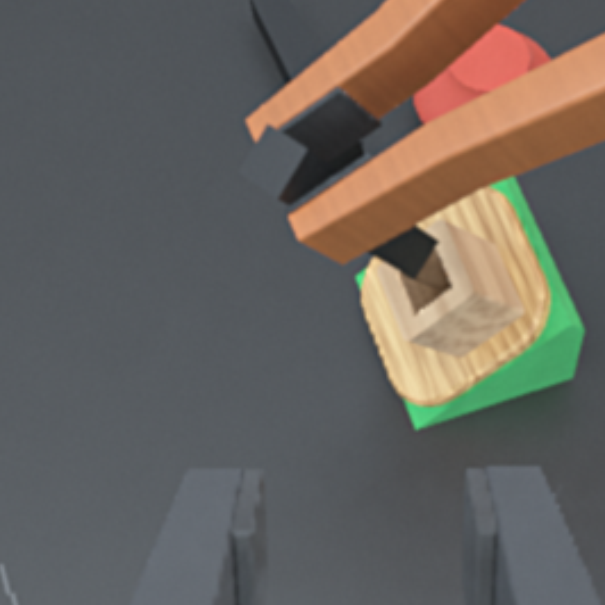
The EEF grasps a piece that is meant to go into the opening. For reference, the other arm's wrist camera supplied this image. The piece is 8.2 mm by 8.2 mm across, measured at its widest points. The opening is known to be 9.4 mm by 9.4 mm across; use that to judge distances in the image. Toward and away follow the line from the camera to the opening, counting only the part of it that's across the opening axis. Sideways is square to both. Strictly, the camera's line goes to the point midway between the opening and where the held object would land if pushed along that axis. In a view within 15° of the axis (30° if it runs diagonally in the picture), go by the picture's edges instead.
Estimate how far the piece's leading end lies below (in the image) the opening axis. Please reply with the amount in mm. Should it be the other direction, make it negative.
-4.2

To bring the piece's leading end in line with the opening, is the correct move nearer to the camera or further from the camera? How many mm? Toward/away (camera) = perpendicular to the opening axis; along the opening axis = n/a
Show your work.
Leading end at (410, 249), opening at (423, 280)
Gap along the axis ≈ 11.9 mm
Pushed straight in, it lands at (447, 265)
Its miss has a component of 16.4 px nearer to the camera
Scale that way ≈ 4.18 px/mm
Offset = 16.4 / 4.18 = 3.9 mm
Final answer: further, 3.9 mm

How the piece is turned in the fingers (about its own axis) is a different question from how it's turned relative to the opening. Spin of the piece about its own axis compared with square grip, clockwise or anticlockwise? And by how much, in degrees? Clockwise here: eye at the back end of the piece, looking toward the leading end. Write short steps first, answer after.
Across its leading end, its midline runs from (397, 269) to (422, 230)
Square in the fingers, that would run from (391, 261) to (429, 237)
So it's rolled about 28° anticlockwise
Final answer: anticlockwise, 28°

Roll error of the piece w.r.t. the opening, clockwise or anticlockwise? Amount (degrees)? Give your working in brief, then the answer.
Across its leading end, its midline runs from (397, 269) to (422, 230)
Matched to the opening, that would run from (391, 261) to (429, 237)
So it's rolled about 28° anticlockwise
Final answer: anticlockwise, 28°

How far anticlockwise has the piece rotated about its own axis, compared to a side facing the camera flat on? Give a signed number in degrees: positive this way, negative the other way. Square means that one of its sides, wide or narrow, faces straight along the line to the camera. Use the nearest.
-1

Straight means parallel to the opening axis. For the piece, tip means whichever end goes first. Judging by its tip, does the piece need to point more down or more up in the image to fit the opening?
up

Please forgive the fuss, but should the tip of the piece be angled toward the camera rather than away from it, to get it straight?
Yes

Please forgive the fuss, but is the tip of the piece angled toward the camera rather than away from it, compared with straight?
No

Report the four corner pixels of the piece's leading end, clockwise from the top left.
(406, 218), (439, 241), (414, 280), (381, 258)

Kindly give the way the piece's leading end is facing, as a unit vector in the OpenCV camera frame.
[0.42, 0.07, 0.91]
